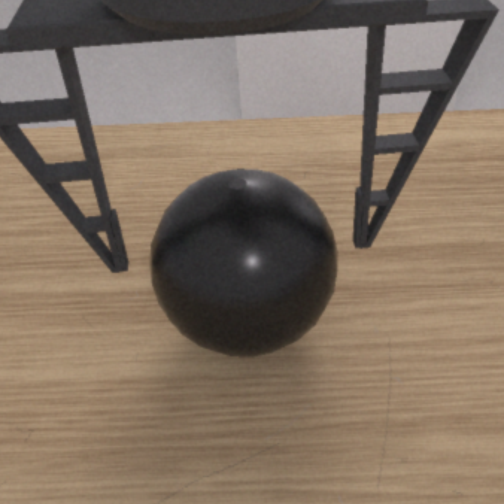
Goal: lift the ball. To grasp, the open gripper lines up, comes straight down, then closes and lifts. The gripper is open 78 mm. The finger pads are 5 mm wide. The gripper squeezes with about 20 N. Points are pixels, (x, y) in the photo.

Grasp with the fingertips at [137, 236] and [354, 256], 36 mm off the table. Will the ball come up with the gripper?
Yes
